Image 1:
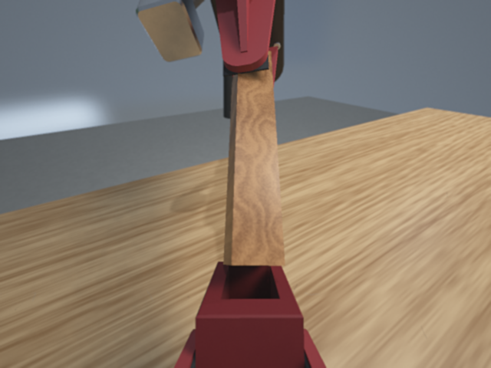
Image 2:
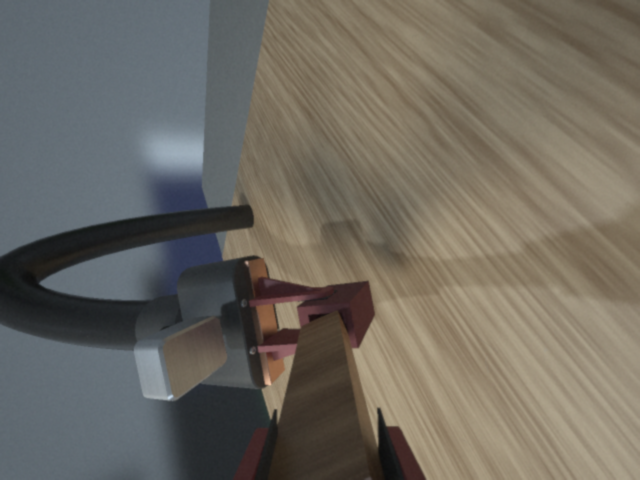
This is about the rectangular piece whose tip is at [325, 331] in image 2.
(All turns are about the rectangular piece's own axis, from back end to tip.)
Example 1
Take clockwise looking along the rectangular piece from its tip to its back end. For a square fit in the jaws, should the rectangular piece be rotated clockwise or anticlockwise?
anticlockwise
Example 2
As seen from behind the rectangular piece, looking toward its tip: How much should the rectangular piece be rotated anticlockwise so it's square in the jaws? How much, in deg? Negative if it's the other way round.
-22.3
